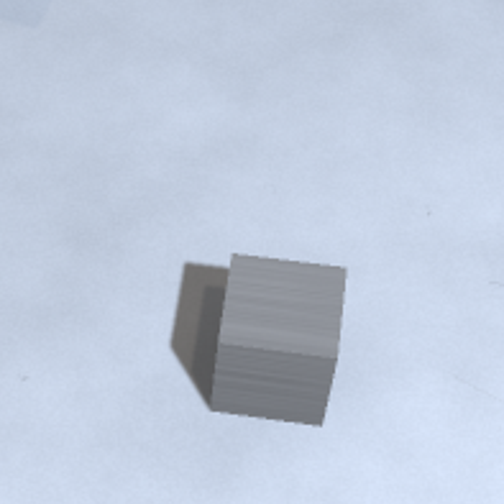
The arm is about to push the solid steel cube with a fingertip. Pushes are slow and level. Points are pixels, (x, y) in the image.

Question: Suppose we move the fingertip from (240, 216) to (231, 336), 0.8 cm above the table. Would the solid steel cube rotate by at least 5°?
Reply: Yes.
